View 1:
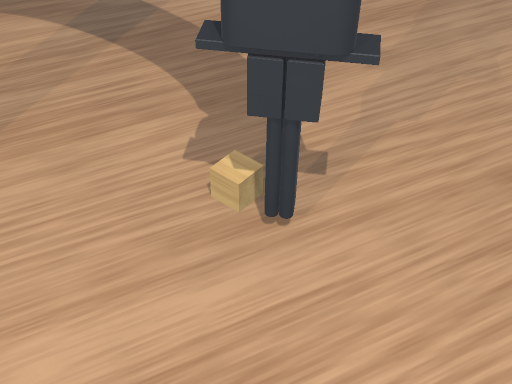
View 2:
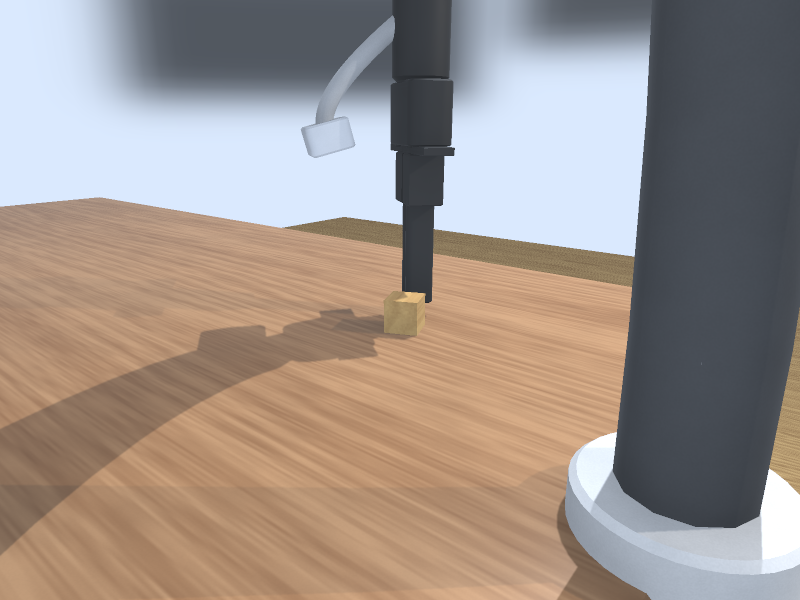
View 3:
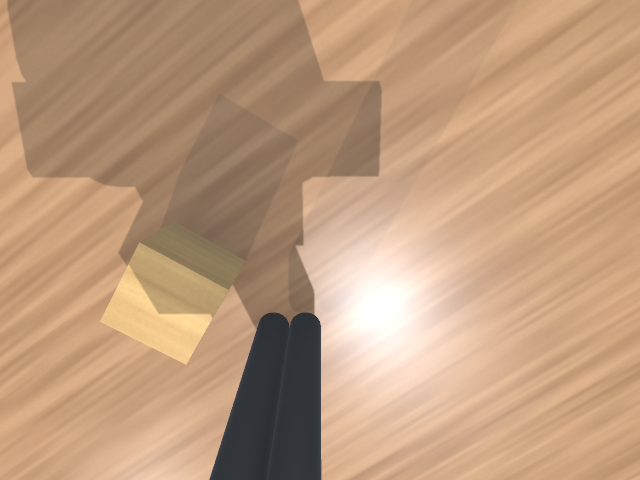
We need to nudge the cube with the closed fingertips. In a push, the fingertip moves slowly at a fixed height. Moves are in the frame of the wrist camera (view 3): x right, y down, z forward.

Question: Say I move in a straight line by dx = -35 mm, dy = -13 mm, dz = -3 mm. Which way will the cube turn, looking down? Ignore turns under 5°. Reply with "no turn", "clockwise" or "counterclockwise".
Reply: clockwise

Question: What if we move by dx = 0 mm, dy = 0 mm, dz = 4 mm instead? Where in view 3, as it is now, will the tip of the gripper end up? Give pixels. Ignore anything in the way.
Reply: [291, 341]

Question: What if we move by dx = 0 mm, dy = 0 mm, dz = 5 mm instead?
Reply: [291, 340]

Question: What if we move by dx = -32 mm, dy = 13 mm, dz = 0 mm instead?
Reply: [193, 385]

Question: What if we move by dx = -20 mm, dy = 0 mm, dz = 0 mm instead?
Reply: [229, 344]
